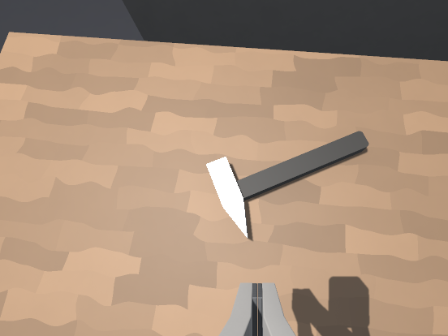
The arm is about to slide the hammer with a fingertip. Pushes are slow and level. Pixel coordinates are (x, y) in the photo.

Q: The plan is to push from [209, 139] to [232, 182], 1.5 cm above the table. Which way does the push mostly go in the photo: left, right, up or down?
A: down

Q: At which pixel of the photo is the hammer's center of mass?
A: [236, 189]

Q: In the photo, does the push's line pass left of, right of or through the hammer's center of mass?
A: Through it

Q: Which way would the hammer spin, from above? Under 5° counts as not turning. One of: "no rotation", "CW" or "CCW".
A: no rotation
